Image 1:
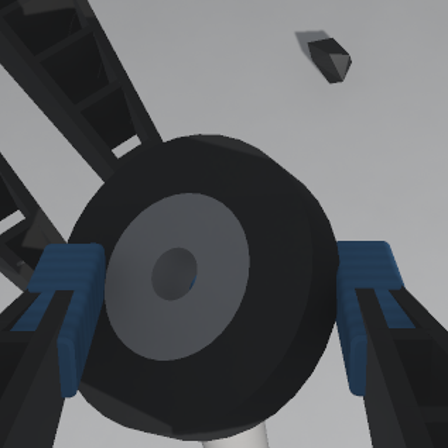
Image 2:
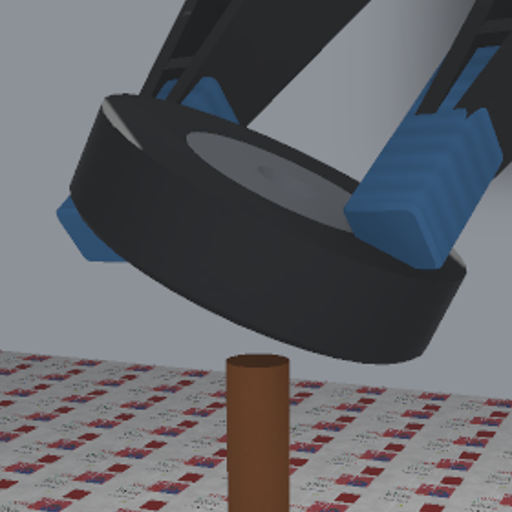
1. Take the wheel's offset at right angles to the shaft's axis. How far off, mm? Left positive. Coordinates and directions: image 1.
-1.9 mm
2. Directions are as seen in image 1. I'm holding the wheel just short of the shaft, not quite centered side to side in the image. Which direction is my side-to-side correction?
Leftward.
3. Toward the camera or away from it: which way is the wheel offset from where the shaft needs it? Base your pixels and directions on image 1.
Toward
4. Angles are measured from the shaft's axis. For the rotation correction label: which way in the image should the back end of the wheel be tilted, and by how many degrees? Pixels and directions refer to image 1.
Right, 25.8°
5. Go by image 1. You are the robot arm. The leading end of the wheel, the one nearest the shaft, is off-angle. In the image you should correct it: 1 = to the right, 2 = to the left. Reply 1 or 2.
2
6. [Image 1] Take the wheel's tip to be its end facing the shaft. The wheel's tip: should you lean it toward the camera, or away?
toward
